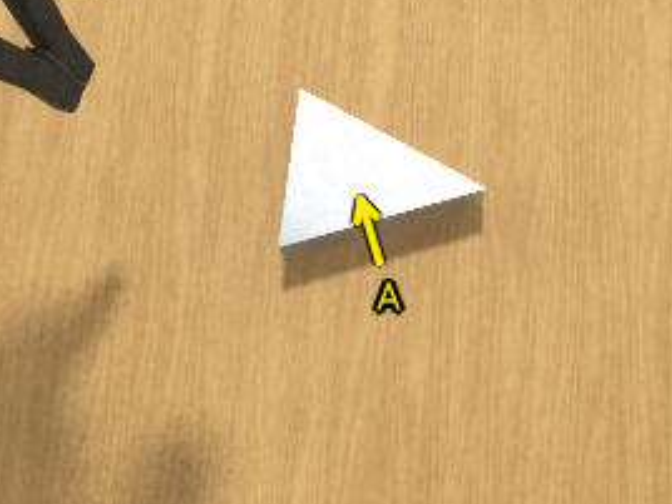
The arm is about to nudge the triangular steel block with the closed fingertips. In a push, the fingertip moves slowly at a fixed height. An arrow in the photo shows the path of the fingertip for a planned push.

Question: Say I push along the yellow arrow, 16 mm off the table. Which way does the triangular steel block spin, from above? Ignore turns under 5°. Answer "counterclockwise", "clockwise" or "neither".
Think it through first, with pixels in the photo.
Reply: The push goes from [379, 263] to [360, 199].
In the photo, it goes mostly up.
The center of mass is at [356, 183]. Projected to the push's height, it's at [355, 179].
The push's line passes through the center of mass.
Pushing up, through the center of mass, slides it with almost no turn.
Answer: neither
